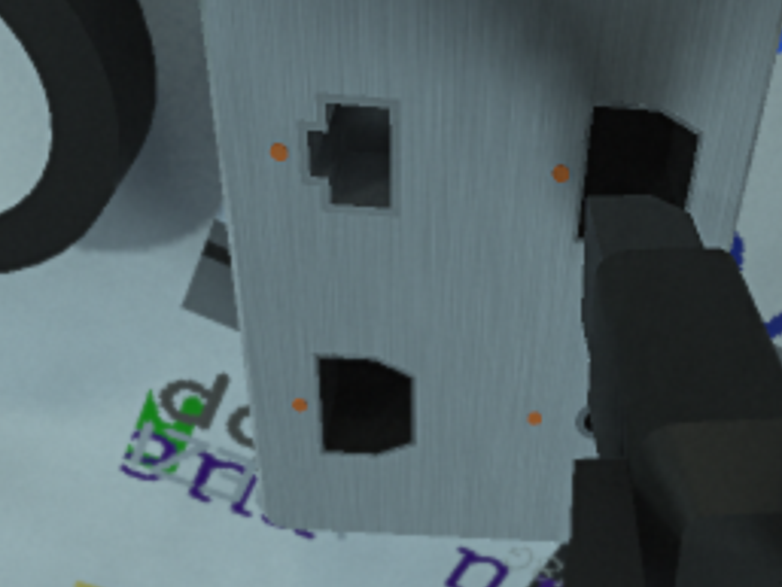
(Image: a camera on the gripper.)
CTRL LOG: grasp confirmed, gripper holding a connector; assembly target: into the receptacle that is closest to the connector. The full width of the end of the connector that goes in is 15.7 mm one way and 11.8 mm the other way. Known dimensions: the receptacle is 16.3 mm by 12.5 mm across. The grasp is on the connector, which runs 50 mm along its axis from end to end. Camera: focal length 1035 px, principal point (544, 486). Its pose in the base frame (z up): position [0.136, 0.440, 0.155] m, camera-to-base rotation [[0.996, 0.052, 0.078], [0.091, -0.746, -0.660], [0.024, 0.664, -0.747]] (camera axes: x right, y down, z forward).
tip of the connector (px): (634, 257)
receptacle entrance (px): (637, 178)
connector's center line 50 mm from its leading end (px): (729, 570)
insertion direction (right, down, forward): [-0.02, -0.66, 0.75]
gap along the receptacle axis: 8 mm
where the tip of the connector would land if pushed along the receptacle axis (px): (628, 225)
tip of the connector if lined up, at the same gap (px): (644, 209)
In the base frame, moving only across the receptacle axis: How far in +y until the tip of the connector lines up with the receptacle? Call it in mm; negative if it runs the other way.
6
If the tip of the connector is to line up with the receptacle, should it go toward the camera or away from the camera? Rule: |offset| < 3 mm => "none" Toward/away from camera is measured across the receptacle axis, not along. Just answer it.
toward
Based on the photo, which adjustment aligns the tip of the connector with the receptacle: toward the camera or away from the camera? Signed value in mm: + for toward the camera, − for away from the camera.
6
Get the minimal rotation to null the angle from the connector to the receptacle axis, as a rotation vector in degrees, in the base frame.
[0, -4, 0]
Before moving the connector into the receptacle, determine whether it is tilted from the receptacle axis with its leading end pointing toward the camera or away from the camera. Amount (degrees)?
toward, 1°
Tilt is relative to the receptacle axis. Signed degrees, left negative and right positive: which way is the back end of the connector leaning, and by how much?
+4°
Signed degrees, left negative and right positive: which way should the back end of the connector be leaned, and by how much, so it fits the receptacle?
-4°
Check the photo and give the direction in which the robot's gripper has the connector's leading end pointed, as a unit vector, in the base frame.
[-0.06, 0.00, -1.00]
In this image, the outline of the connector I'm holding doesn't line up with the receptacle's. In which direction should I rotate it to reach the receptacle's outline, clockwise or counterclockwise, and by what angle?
Clockwise, 4°.
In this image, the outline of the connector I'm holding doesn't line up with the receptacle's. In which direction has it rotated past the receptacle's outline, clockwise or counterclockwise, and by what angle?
Counterclockwise, 4°.
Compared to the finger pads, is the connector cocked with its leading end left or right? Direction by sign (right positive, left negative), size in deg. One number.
-4
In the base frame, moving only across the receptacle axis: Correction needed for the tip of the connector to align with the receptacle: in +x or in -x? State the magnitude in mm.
0 mm
